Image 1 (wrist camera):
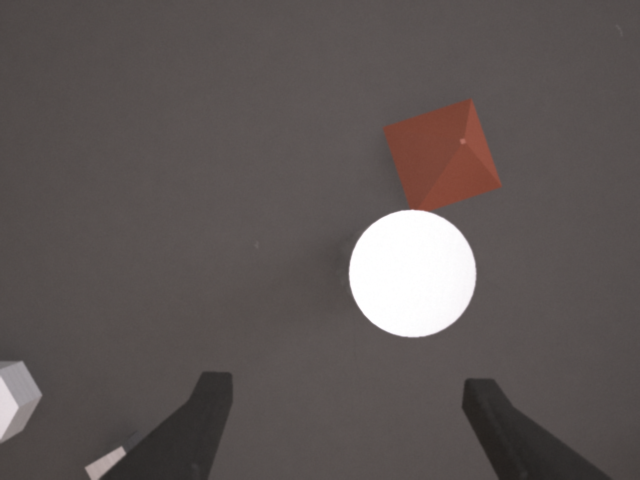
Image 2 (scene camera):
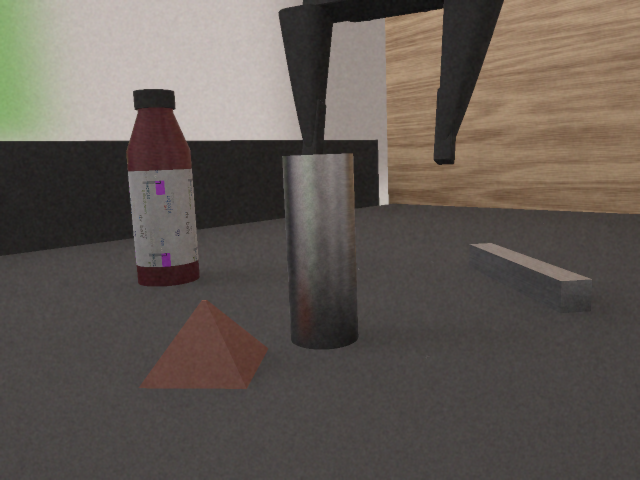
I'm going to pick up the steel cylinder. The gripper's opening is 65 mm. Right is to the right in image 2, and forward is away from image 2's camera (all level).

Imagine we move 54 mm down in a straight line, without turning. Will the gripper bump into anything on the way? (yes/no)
no
